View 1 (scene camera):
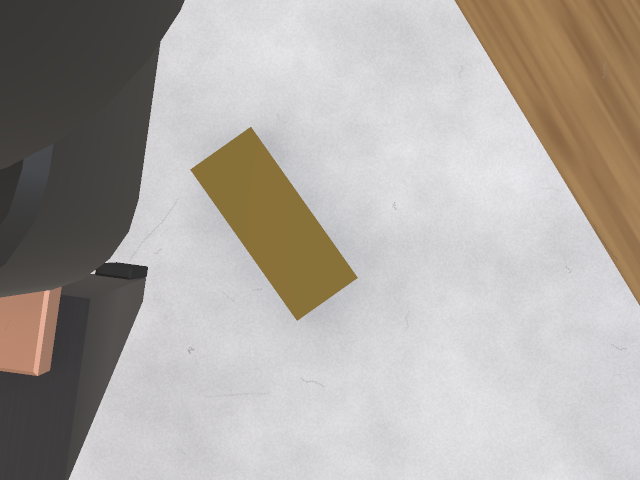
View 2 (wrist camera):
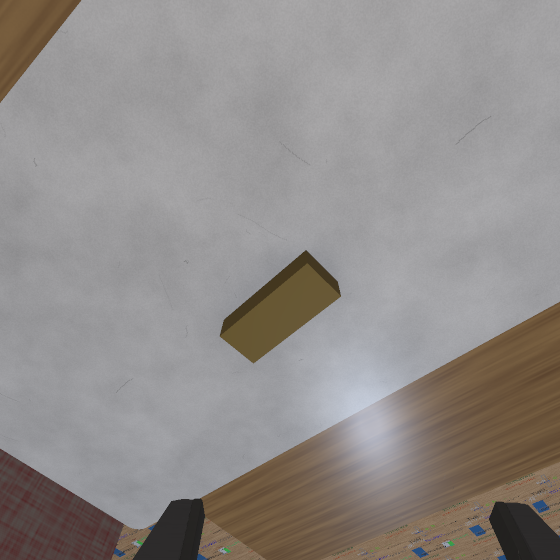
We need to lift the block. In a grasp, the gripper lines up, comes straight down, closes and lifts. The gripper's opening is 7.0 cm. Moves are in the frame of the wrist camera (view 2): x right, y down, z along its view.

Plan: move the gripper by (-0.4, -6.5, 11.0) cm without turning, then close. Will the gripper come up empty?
Yes.

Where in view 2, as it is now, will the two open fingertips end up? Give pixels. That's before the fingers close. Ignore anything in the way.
(235, 263) and (369, 262)

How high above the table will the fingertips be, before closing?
0.7 cm

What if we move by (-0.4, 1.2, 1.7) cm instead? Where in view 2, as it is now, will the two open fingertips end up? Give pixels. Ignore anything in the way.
(202, 515) and (445, 517)

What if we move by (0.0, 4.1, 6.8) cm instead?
(235, 512) and (403, 514)

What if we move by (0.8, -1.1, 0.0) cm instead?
(236, 459) and (523, 461)

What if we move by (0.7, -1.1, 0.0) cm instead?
(234, 462) and (521, 464)
